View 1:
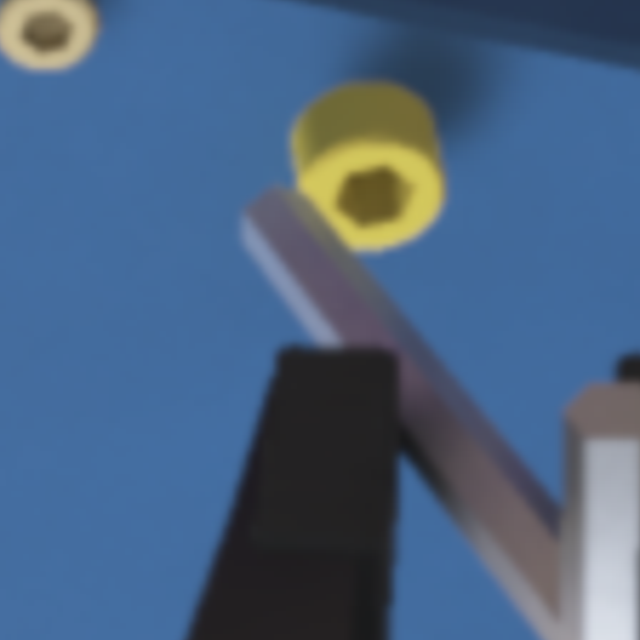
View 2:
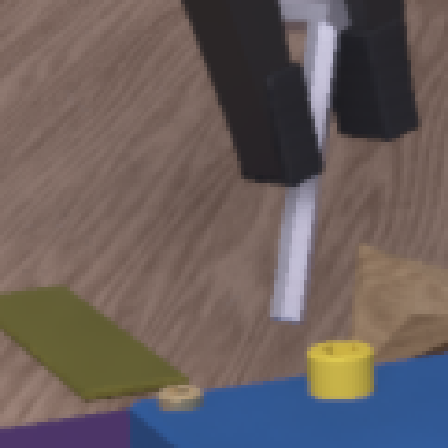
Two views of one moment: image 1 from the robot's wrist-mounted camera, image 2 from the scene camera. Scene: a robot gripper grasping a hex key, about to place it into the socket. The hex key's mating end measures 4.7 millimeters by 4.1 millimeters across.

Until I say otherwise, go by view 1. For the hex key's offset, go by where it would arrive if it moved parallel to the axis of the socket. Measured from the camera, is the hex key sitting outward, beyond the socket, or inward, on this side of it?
Inward
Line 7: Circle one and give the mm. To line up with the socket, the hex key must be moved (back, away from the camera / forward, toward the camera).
Back, away from the camera, 4 mm
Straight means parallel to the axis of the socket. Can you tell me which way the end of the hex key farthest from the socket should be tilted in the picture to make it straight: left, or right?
Left
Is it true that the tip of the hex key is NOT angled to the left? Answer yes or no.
no
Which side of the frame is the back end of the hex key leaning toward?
Right
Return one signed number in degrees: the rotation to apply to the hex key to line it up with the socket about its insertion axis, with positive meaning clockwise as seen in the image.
19
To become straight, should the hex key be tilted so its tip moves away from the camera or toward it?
It should be tilted so its tip moves toward the camera.
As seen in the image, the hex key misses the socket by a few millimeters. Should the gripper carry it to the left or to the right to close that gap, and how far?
To the right, 6 mm
